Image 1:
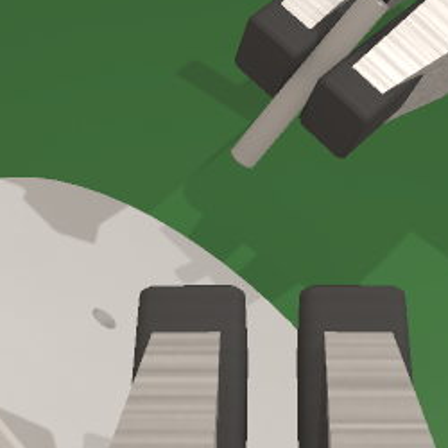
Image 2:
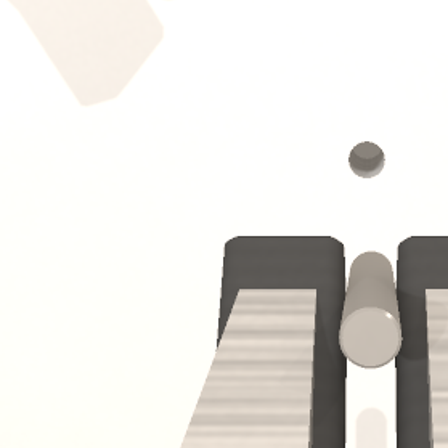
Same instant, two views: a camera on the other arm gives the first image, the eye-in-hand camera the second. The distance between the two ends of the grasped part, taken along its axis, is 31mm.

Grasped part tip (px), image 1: [241, 159]
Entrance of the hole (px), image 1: [104, 318]
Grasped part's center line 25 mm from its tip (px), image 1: [349, 31]
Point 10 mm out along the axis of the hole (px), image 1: [141, 272]
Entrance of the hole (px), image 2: [366, 160]
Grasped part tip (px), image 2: [371, 272]
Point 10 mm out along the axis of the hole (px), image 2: [366, 173]
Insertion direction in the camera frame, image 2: [0.00, -0.36, 0.93]
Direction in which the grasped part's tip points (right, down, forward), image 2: [0.00, -0.24, 0.97]
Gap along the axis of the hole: 31.8 mm
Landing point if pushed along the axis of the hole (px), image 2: [370, 205]
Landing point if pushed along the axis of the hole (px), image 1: [117, 308]

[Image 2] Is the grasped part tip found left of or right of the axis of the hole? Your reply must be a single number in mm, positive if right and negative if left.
0.5

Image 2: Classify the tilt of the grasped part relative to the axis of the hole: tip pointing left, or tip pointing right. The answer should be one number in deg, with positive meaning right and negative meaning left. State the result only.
0

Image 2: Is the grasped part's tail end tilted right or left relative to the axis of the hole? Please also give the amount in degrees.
0°

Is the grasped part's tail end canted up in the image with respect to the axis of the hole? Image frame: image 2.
Yes

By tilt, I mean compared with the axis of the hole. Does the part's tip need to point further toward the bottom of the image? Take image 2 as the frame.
No

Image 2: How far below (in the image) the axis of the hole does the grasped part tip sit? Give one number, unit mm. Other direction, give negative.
5.5
